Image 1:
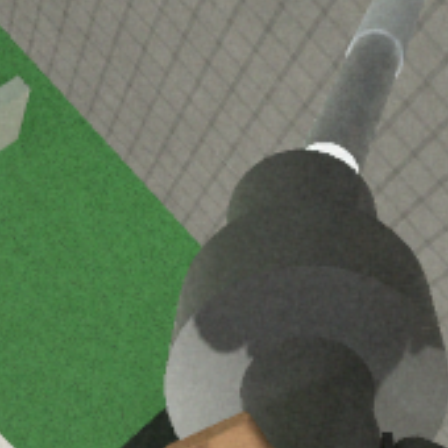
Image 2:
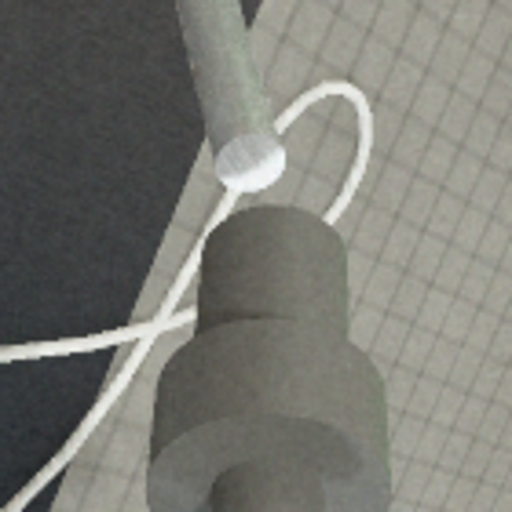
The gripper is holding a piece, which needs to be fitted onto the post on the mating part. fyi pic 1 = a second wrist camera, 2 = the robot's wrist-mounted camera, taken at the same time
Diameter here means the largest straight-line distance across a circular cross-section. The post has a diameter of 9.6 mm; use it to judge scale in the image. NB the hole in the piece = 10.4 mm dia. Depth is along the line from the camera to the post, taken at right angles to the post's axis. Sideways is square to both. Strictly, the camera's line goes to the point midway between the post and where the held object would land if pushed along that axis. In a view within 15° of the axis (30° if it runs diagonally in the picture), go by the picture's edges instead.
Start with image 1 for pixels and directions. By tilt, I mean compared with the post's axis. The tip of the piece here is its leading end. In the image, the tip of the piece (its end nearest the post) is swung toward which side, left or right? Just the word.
left
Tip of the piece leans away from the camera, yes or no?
Yes
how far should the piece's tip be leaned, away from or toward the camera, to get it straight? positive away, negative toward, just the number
-4°
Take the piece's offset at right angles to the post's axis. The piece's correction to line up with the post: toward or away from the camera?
Away
